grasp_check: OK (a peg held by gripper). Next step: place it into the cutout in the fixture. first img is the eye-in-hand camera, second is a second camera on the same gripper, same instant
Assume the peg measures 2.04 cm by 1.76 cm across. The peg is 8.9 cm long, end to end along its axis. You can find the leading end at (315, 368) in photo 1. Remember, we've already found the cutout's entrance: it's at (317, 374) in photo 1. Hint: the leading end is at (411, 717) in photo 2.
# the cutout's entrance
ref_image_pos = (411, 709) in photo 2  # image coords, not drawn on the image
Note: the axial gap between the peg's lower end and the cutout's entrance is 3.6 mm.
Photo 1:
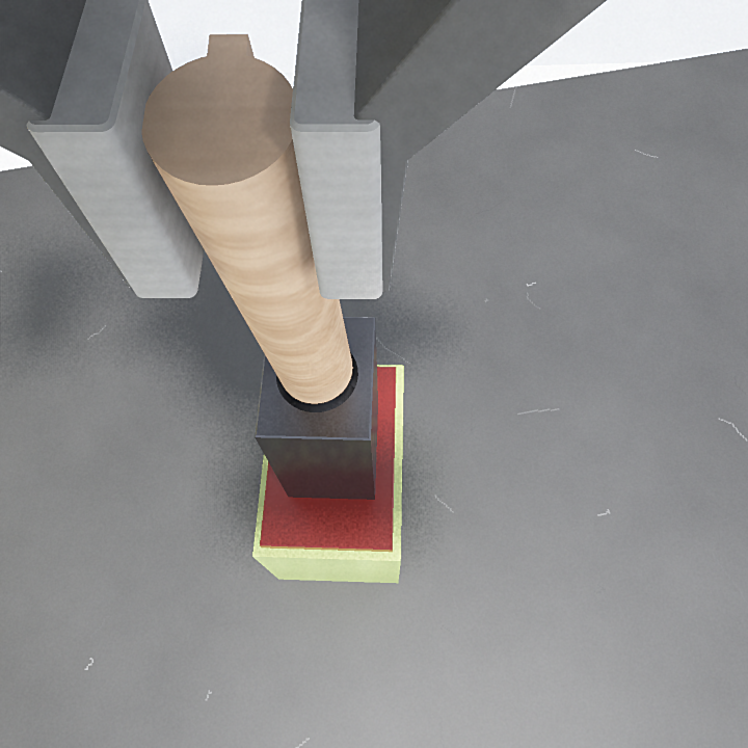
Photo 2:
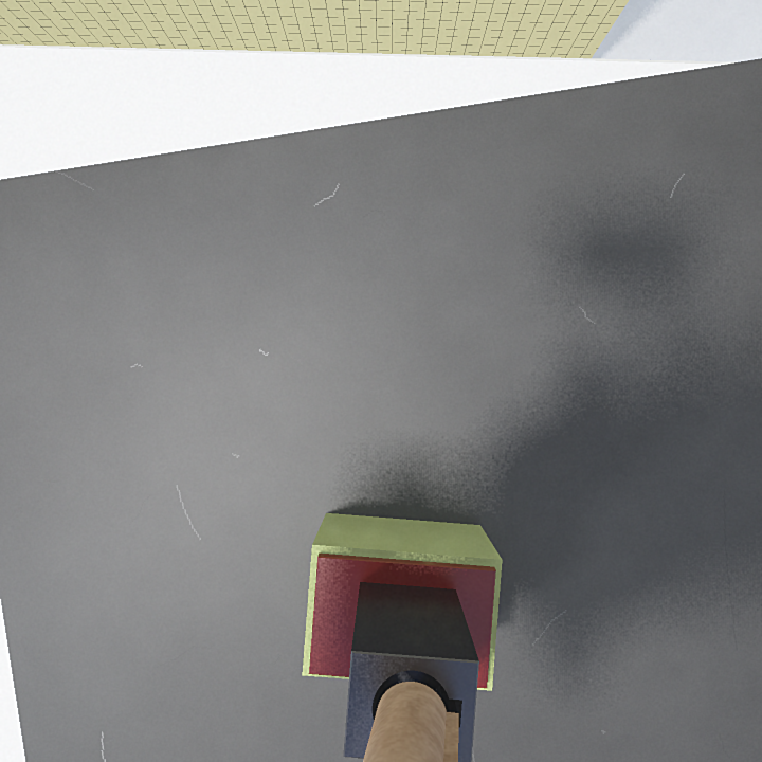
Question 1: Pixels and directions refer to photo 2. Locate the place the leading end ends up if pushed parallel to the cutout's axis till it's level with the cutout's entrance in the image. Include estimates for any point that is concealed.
(411, 709)
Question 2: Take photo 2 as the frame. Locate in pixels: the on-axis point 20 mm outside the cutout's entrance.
(414, 753)
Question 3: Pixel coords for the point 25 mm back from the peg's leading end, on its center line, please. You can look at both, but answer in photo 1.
(301, 329)
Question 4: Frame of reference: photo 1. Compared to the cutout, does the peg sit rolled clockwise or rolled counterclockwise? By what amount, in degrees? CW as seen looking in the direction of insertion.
Counterclockwise, 1°
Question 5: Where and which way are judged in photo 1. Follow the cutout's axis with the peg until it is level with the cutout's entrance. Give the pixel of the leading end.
(317, 374)
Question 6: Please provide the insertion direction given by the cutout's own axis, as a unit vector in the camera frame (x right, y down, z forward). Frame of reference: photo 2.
[0.01, 0.00, 1.00]
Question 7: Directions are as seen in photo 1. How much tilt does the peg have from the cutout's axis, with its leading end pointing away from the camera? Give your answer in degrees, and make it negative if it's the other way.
6
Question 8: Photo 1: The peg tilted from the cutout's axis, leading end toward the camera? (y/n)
No
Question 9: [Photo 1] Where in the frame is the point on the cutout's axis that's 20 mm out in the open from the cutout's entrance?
(308, 336)
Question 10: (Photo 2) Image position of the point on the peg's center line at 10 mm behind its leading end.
(408, 737)
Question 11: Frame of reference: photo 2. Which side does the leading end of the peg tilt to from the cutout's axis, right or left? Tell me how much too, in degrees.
Right, 7°
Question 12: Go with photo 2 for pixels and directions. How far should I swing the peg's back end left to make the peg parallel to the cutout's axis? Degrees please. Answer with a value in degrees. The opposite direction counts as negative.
-7
